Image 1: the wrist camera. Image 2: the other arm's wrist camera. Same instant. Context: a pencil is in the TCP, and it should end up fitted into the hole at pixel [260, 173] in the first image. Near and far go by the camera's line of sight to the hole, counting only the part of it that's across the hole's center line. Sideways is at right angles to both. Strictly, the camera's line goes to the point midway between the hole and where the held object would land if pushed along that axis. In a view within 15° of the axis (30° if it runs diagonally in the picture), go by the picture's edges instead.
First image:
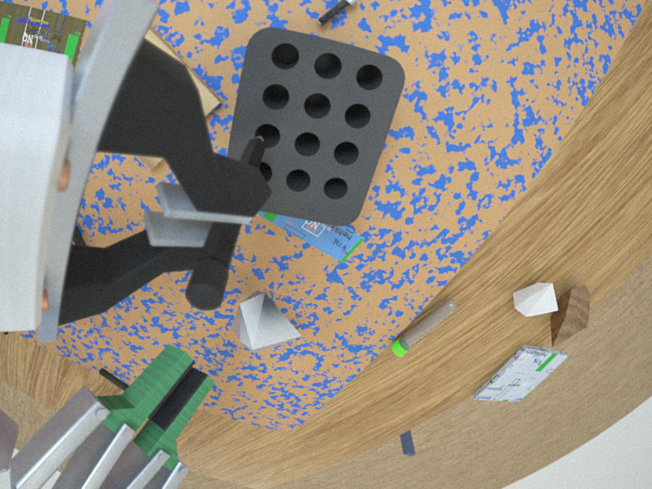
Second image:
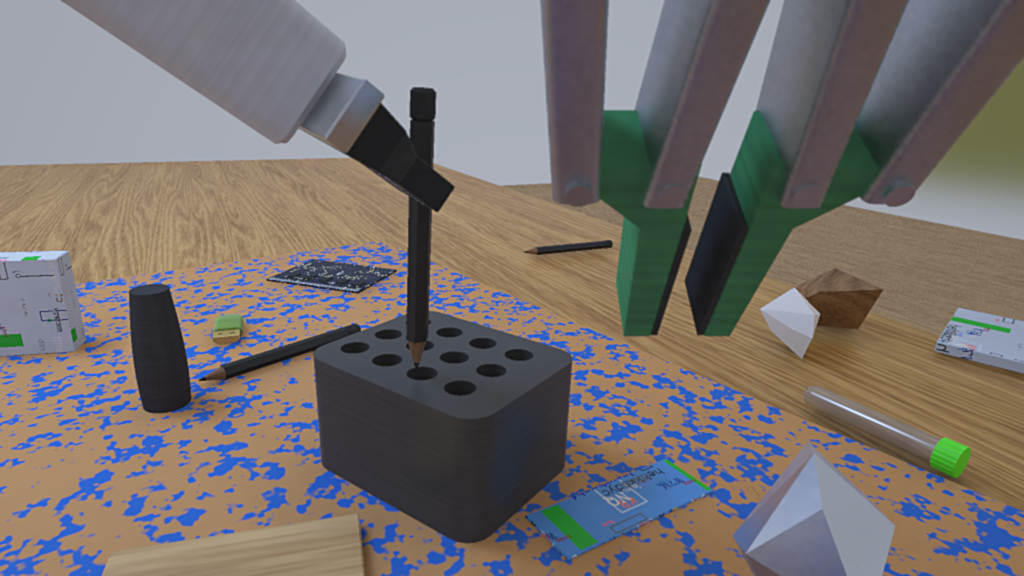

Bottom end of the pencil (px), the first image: (260, 136)
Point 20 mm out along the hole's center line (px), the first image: (254, 191)
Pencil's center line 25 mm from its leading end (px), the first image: (251, 159)
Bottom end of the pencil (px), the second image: (416, 368)
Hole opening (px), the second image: (460, 387)
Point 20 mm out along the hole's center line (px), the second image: (460, 334)
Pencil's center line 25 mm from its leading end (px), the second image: (418, 303)
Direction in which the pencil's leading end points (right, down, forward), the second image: [-0.08, 0.93, 0.36]
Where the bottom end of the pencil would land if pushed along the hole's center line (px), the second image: (416, 375)
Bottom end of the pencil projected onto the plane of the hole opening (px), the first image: (261, 134)

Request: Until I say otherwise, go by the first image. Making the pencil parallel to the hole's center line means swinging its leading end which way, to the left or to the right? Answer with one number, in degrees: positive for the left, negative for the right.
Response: 0

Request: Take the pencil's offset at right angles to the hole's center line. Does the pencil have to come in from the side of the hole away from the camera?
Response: No

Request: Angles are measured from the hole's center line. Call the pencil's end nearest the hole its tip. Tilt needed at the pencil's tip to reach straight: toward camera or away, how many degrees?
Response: Away, 4°

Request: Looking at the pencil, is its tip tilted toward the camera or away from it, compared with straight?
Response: toward

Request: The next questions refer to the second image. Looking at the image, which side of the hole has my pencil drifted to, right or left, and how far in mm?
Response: Left, 15.1 mm

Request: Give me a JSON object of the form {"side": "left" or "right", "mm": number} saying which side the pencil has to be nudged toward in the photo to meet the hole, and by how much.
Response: {"side": "right", "mm": 15.1}
